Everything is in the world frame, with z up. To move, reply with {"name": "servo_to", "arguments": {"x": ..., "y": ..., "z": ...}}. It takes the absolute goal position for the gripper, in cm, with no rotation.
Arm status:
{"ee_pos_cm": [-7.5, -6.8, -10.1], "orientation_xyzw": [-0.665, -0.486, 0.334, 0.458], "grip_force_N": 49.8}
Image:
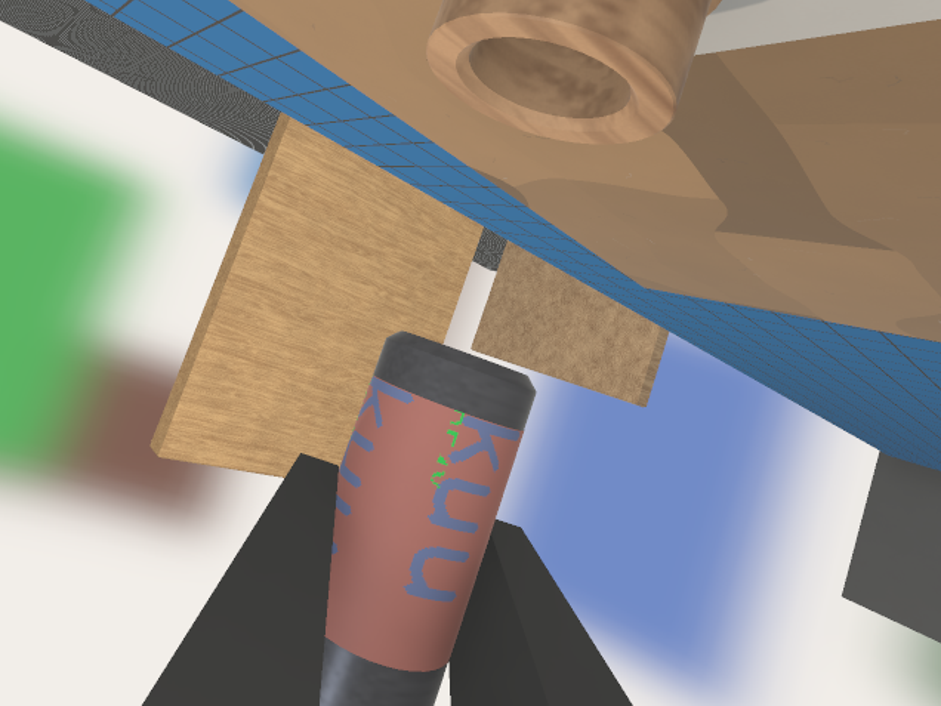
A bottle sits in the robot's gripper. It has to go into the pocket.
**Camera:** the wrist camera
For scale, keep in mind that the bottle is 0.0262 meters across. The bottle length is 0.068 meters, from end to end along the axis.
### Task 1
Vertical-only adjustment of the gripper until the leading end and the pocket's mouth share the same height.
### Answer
{"name": "servo_to", "arguments": {"x": -7.5, "y": -6.8, "z": -15.0}}

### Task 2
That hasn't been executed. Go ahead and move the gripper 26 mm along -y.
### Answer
{"name": "servo_to", "arguments": {"x": -7.5, "y": -9.4, "z": -10.1}}
